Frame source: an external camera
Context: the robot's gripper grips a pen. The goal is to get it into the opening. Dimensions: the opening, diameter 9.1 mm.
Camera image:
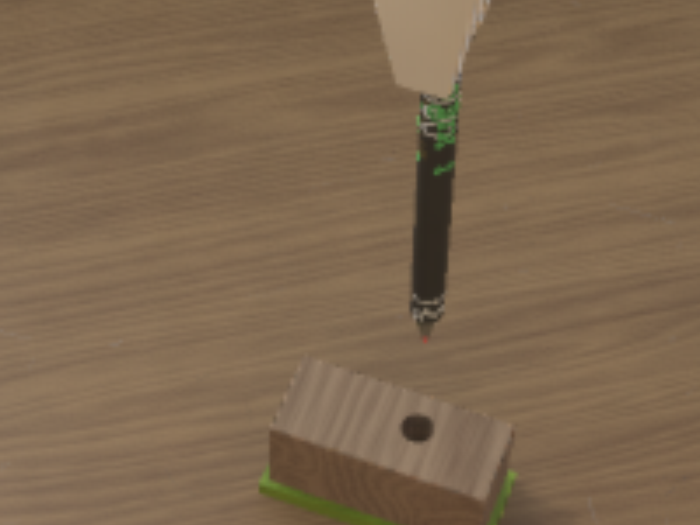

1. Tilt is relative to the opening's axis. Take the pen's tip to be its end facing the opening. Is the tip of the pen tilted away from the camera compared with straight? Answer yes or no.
yes
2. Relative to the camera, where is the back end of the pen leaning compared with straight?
Toward the camera
